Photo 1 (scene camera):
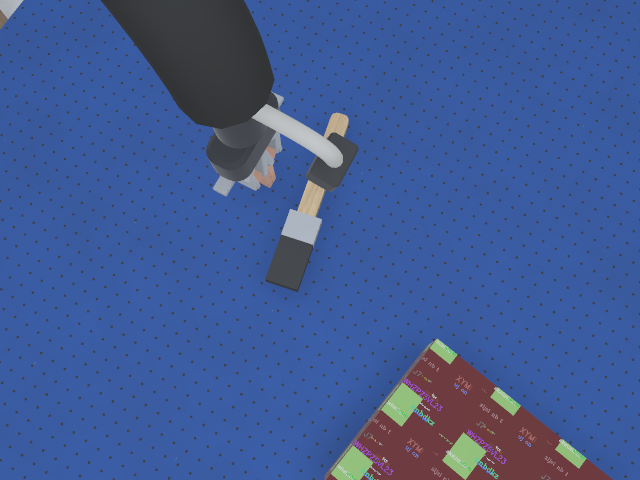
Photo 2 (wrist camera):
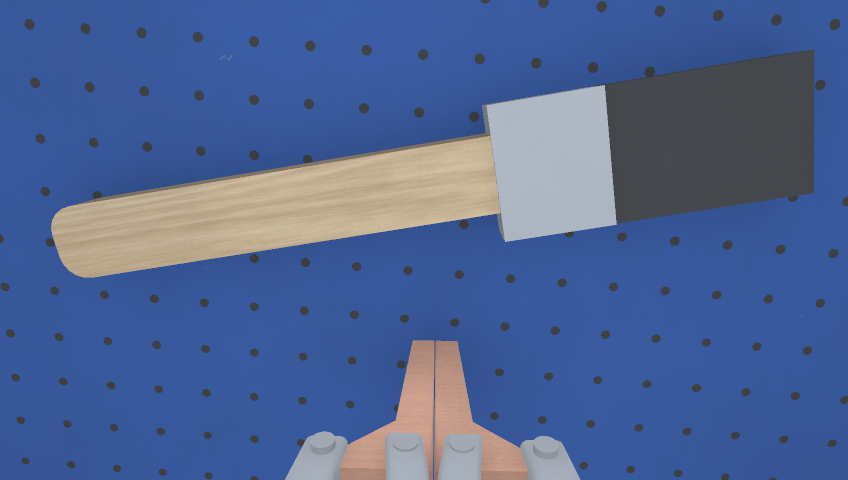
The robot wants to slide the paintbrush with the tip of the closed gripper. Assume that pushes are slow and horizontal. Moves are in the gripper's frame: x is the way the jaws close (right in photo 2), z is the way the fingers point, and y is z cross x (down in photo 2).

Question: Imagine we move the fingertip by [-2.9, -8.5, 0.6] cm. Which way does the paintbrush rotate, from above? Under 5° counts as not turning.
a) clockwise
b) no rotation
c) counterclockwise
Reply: a

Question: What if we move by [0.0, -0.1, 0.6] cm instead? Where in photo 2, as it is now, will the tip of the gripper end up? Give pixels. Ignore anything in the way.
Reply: [434, 364]
